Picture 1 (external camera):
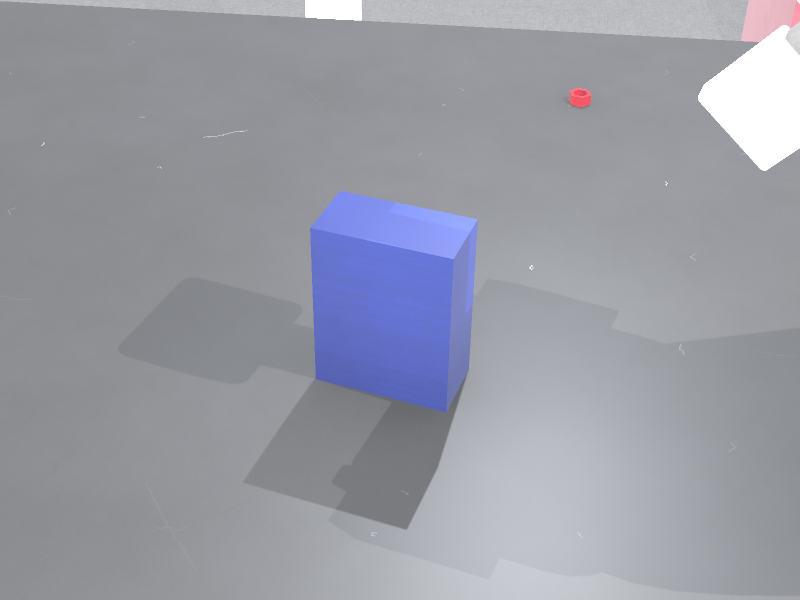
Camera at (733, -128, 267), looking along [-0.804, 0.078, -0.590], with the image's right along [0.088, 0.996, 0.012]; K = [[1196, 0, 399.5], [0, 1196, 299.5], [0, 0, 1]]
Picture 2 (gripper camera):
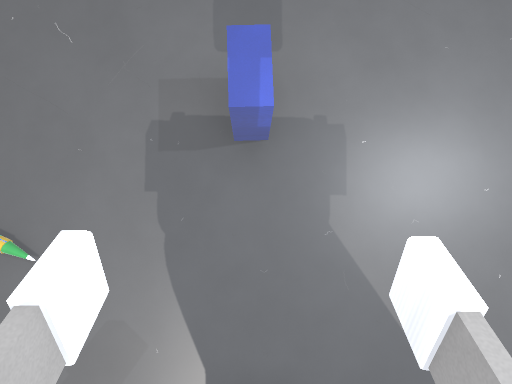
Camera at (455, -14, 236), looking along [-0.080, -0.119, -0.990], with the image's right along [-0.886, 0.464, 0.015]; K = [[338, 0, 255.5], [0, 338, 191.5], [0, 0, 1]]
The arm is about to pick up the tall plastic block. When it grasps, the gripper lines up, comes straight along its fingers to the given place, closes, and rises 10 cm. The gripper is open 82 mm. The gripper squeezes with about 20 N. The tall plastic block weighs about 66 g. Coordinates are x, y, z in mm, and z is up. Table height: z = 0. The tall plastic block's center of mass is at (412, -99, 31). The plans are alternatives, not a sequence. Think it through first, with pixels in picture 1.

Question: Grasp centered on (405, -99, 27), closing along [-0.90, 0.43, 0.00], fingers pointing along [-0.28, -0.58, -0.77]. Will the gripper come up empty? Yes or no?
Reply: Open fingertips: (345, 372) and (432, 239)
Their height above the table: 27 mm
Way in: clear.
The fingers overlap it by 44 mm from their tips.
Width at the pads: 24 mm
Once gripped, the pads press on it head-on.
Weight: about 66 g
Center of mass: (393, 302)
The pads can hold that.
Answer: No

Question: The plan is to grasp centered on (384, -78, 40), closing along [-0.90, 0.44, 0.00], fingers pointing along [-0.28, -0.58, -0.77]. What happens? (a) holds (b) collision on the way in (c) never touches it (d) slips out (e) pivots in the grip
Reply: Open fingertips: (406, 297) and (484, 178)
Their height above the table: 40 mm
Way in: a finger hits the tall plastic block at (452, 260).
Answer: b
